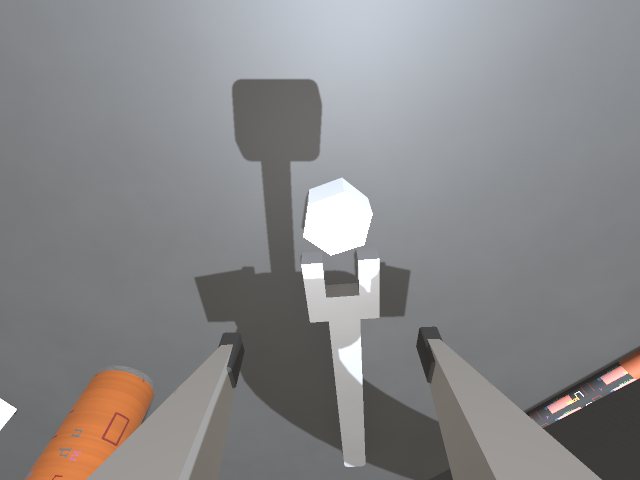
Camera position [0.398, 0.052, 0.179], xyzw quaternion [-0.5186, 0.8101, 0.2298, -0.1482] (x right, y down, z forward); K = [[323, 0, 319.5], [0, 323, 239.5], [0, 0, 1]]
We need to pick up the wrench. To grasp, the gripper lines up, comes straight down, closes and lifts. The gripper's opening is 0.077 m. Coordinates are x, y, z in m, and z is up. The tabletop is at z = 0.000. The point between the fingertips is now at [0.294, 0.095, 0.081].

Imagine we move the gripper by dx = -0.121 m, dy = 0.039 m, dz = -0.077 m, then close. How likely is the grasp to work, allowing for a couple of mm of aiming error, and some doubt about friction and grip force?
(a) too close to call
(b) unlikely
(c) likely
c

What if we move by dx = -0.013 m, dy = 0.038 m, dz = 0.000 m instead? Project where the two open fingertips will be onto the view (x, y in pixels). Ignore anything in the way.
[189, 380] and [347, 376]

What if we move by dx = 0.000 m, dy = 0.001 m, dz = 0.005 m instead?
[237, 352] and [417, 347]

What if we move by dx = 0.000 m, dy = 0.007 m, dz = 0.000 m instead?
[230, 346] and [402, 341]

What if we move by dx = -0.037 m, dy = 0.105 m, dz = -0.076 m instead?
[170, 332] and [270, 329]
